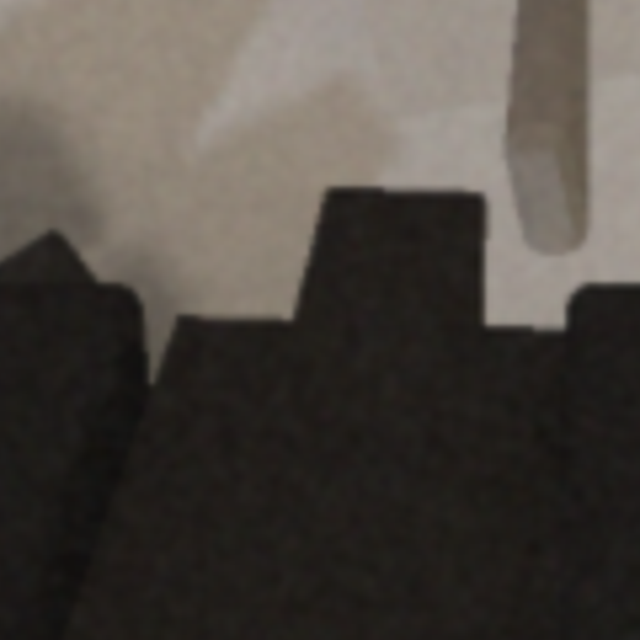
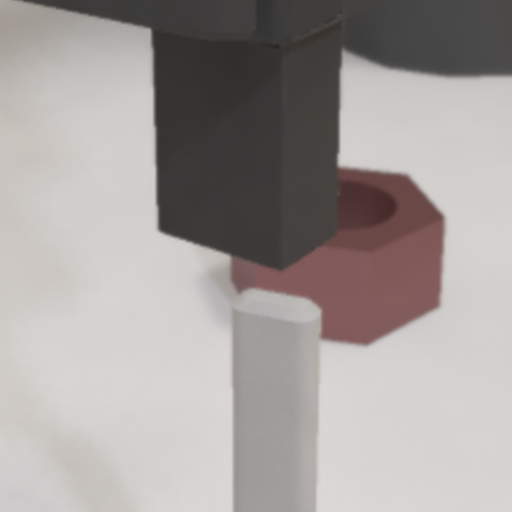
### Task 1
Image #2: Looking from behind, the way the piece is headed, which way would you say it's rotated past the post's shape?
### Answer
Clockwise.

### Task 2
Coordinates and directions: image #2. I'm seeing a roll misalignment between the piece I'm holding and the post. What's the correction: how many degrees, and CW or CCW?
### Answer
13° CCW

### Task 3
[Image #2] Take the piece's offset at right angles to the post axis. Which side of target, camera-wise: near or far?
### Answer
Near.

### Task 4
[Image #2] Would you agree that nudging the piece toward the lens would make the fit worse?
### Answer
Yes

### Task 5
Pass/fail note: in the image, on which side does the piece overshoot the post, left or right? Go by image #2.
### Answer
Left

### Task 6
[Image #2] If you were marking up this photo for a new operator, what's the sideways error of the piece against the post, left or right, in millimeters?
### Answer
Left, 2.6 mm
